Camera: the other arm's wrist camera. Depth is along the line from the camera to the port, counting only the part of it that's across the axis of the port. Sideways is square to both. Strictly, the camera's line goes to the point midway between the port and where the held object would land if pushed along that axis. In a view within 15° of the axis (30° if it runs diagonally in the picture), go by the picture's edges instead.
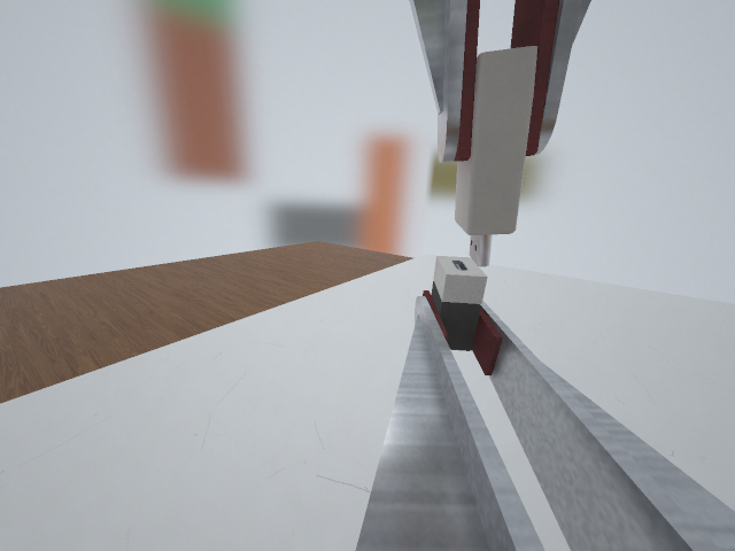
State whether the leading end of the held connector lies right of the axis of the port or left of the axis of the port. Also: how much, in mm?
4 mm right
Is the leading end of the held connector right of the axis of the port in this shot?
yes
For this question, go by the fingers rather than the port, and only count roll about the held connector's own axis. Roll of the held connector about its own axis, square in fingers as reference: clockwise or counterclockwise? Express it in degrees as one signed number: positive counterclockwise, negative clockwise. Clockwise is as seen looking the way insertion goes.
0.0
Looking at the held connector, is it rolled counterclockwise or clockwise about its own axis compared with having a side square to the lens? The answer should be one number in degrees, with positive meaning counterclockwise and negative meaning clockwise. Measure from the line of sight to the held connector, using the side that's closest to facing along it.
15.2
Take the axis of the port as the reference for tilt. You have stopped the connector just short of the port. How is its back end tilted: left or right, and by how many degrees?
Left, 5.8°
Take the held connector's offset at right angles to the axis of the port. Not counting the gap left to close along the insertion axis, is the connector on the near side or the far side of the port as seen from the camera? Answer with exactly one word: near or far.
near
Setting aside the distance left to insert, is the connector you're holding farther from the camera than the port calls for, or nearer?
Nearer
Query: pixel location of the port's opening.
(459, 265)
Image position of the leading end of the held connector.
(478, 260)
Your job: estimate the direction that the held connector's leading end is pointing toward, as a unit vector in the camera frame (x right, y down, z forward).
[0.07, 0.92, 0.38]
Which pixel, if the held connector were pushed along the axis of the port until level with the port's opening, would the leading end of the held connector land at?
(471, 296)
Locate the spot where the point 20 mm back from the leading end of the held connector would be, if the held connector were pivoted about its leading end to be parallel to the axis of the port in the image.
(499, 155)
